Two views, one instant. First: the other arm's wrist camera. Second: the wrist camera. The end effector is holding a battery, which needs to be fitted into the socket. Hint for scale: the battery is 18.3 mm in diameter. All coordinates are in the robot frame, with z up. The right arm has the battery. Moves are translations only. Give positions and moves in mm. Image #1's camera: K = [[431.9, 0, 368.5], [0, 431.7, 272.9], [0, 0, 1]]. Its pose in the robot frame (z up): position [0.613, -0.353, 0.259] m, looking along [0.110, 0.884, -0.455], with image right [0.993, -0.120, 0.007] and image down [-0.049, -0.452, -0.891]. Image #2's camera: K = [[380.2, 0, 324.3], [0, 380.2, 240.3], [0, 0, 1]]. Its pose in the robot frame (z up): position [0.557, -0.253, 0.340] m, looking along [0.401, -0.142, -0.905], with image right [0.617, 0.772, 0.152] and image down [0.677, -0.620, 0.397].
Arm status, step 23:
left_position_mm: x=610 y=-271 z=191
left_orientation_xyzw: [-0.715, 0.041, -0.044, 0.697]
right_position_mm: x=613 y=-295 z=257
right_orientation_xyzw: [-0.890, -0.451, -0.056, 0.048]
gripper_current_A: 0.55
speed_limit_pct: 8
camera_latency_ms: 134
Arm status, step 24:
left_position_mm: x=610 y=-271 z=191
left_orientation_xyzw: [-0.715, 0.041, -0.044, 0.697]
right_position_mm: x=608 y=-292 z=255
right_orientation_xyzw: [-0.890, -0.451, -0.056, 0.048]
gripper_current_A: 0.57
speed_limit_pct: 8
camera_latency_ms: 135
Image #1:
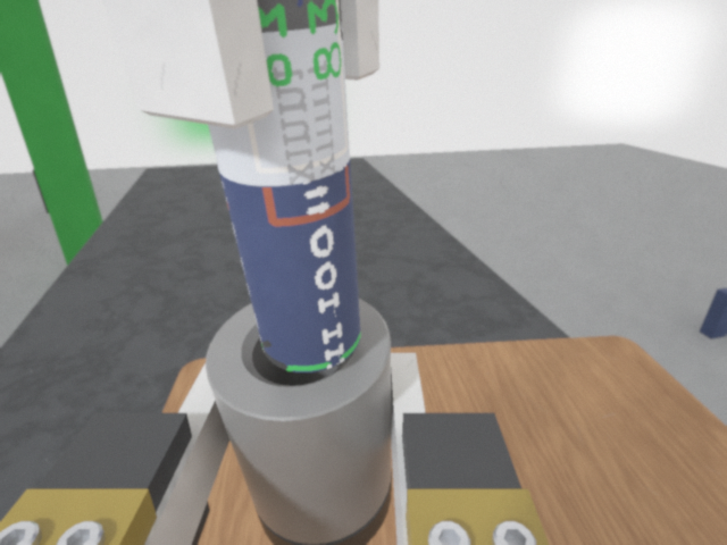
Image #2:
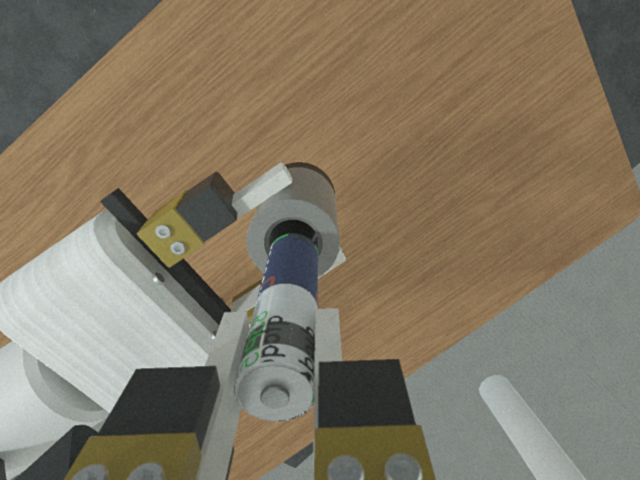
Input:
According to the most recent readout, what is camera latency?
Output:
135 ms

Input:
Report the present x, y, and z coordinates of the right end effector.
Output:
x=608 y=-292 z=255

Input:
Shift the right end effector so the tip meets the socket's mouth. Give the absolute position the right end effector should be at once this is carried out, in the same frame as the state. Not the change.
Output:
x=605 y=-290 z=252
